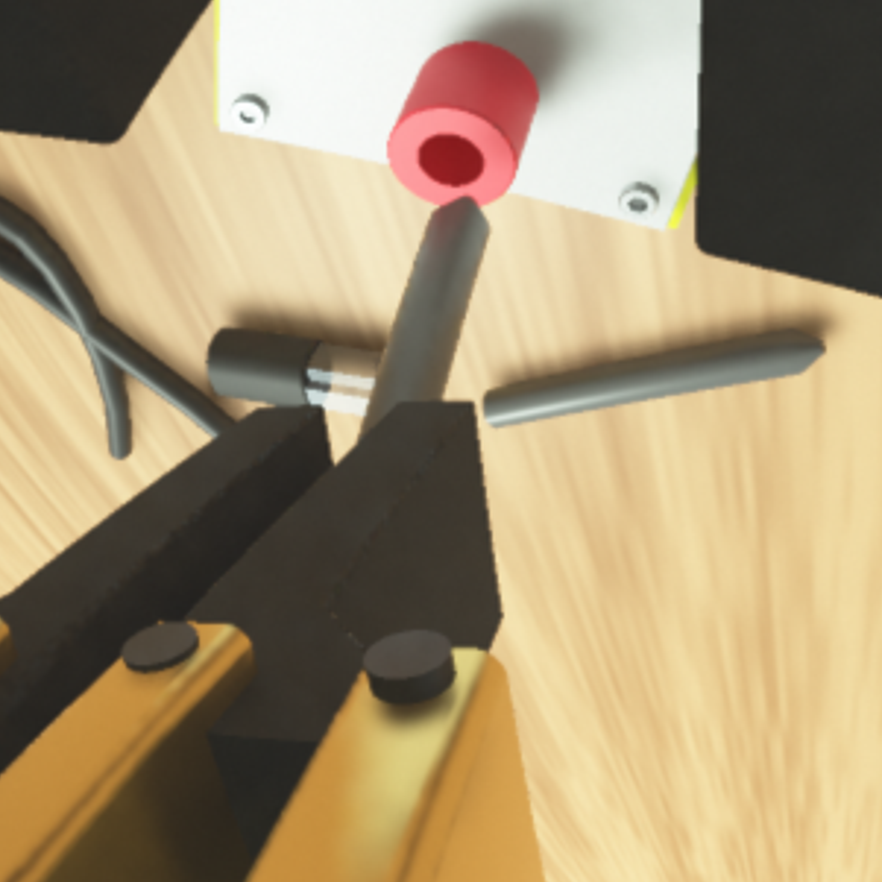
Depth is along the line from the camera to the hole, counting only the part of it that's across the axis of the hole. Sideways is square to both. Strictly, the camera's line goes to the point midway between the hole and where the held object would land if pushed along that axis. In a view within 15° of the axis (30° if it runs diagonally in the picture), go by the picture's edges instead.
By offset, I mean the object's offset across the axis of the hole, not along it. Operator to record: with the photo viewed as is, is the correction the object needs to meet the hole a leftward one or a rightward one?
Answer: Leftward
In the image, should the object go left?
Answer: Yes
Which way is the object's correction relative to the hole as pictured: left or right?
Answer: Left
